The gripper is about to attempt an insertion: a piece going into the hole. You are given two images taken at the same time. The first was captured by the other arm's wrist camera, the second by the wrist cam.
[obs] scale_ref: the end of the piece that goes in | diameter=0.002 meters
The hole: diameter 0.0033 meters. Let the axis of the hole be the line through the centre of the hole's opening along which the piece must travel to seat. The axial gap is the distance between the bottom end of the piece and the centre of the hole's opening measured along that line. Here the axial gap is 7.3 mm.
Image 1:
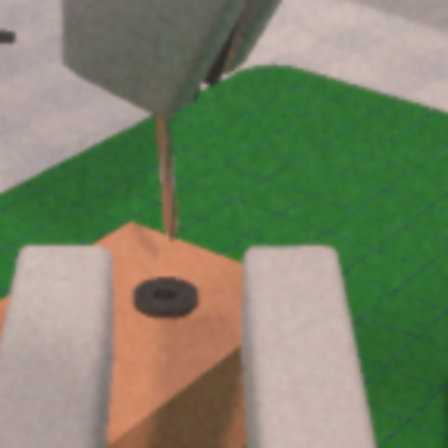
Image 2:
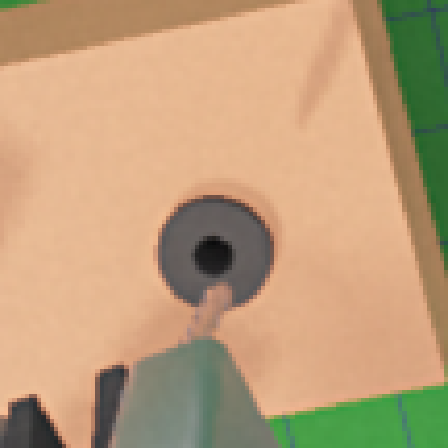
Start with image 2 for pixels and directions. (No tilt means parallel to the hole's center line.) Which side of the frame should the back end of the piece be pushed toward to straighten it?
Right
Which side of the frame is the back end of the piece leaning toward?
Left
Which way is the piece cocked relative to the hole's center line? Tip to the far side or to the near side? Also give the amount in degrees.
Near side, 4 degrees
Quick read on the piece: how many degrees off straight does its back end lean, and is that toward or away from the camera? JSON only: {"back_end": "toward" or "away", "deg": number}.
{"back_end": "away", "deg": 4}
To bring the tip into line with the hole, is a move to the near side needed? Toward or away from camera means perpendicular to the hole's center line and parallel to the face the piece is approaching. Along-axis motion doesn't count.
No
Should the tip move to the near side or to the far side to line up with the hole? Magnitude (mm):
Far side, 1 mm
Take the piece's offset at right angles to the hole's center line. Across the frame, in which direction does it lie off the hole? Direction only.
right
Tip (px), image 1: (172, 243)
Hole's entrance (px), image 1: (165, 293)
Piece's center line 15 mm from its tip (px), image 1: (165, 152)
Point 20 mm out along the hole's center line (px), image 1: (166, 168)
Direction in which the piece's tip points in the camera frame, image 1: [0.07, 0.85, 0.52]
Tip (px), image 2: (226, 283)
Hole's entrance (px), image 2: (214, 256)
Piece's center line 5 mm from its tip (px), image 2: (212, 310)
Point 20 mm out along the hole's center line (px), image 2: (184, 358)
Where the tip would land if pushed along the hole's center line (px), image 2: (236, 248)
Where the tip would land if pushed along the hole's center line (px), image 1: (172, 287)
